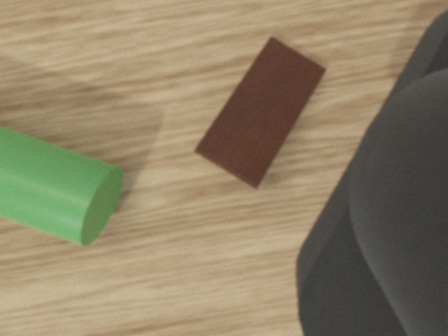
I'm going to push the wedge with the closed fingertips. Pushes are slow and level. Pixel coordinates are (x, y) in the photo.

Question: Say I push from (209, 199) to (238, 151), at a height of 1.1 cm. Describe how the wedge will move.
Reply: It slides along with almost no turn.
